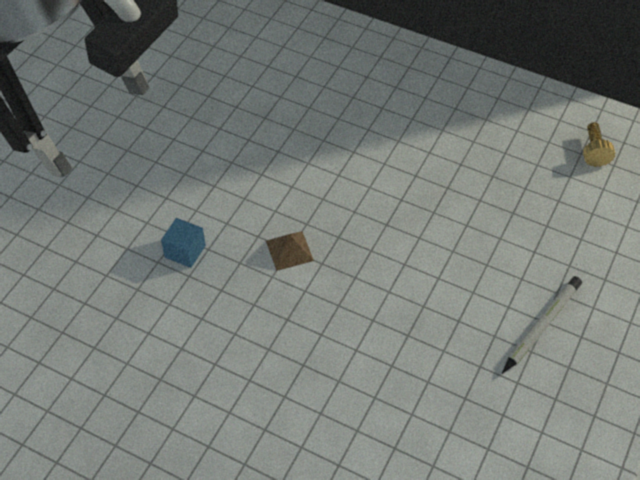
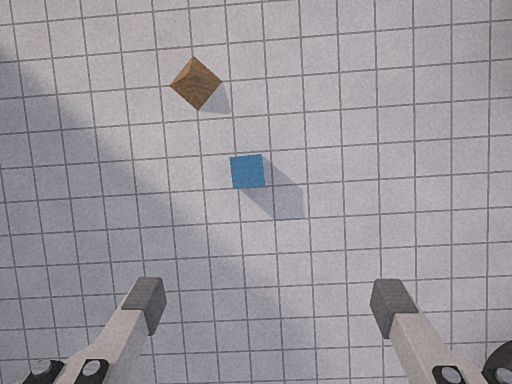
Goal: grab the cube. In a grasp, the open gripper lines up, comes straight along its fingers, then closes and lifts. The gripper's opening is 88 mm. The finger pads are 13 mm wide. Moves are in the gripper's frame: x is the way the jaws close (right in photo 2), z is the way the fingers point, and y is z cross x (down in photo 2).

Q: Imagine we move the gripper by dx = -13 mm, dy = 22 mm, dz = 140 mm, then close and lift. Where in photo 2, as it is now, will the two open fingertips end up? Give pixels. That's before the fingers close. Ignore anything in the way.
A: (203, 194) and (300, 194)

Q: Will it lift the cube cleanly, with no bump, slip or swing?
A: No

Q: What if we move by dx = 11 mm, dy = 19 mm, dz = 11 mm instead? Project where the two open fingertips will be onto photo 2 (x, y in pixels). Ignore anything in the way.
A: (199, 303) and (380, 305)

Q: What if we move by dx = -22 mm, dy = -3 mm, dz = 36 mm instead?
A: (145, 236) and (307, 236)

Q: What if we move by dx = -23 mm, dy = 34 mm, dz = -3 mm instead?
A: (127, 348) and (312, 351)

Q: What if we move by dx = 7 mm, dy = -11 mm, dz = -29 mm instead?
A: (151, 333) and (429, 337)

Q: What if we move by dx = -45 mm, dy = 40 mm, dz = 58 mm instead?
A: (135, 271) and (264, 272)

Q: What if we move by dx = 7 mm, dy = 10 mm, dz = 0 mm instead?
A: (183, 306) and (383, 308)

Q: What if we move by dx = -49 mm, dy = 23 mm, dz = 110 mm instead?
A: (153, 211) and (260, 211)
